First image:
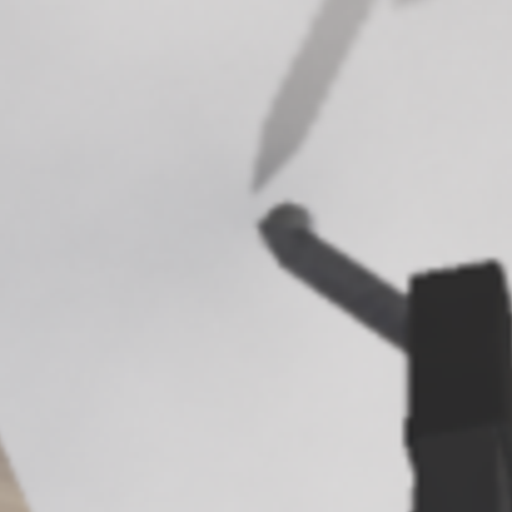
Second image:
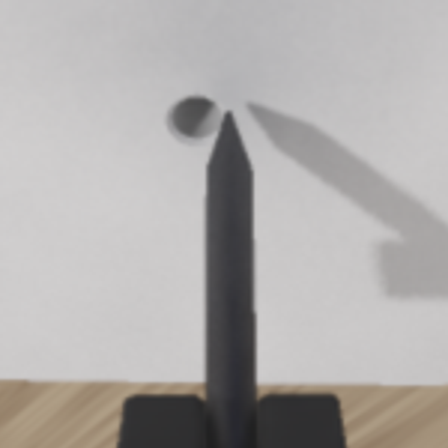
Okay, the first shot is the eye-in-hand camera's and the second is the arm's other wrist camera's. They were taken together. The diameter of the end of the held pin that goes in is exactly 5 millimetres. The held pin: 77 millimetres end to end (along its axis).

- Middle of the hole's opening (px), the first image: (287, 228)
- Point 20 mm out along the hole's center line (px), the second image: (192, 232)

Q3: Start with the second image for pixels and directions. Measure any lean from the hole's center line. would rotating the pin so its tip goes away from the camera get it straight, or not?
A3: yes

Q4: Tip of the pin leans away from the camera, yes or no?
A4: No
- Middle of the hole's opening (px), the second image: (197, 121)

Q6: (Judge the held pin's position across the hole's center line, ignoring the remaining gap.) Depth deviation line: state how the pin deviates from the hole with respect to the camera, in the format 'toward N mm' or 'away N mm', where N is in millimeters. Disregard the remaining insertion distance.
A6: toward 3 mm

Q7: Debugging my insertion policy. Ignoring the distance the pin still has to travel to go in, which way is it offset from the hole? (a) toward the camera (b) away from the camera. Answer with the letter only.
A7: a
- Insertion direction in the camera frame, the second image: [-0.01, -0.71, 0.71]
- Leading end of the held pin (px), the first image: (258, 223)
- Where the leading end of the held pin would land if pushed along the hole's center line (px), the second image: (228, 98)
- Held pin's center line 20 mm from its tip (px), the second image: (230, 274)

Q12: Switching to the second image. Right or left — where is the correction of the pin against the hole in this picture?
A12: Left

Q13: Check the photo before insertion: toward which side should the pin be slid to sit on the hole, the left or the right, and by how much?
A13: The left, 3 mm
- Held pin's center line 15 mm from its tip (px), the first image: (335, 276)
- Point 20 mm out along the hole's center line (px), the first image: (328, 329)
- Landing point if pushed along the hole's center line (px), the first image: (253, 210)
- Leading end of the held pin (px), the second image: (228, 112)
